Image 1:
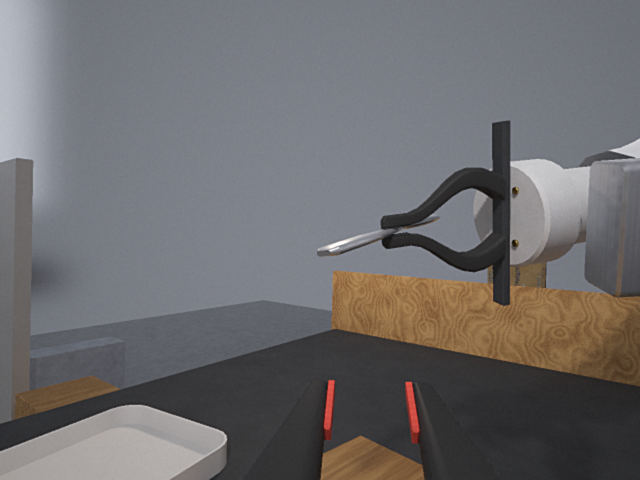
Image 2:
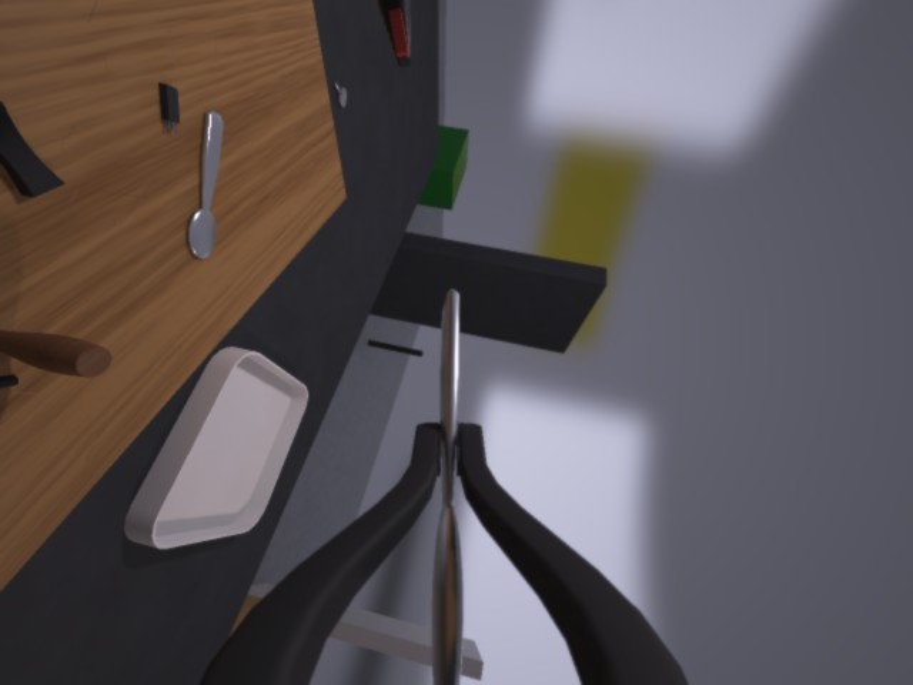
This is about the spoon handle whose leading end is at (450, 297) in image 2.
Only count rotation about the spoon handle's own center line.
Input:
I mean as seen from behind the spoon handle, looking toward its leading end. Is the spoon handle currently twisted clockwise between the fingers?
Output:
Yes

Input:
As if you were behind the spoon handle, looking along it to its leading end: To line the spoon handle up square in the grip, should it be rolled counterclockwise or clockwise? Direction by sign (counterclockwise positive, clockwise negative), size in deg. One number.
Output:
9.7
